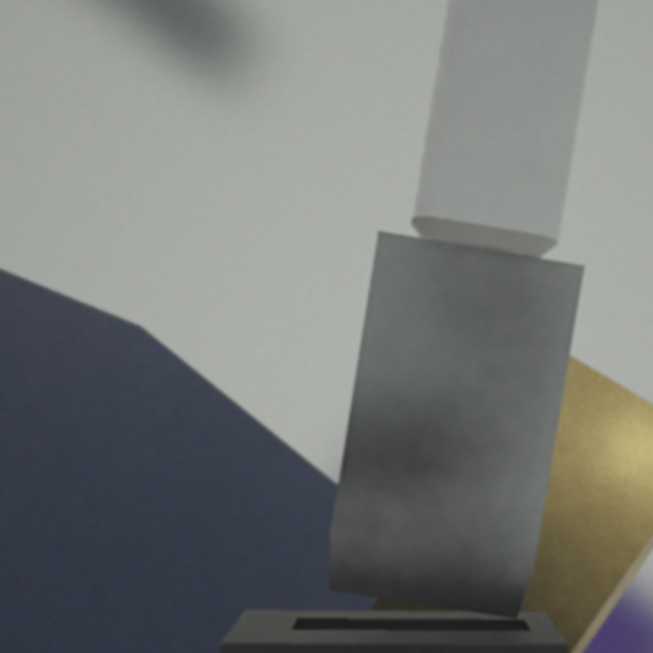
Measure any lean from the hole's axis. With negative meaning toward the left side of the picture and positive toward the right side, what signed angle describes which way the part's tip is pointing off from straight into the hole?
-8°
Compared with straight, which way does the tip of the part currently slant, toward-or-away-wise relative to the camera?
Away from the camera
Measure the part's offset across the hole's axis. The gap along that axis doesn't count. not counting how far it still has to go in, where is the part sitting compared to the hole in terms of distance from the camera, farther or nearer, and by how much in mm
farther, 3.0 mm
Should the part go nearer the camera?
Yes
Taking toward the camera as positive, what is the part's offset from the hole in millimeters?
-3.0 mm
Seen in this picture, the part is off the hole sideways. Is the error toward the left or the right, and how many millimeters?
Toward the right, 1.5 mm
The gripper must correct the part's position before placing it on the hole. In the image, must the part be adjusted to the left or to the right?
To the left
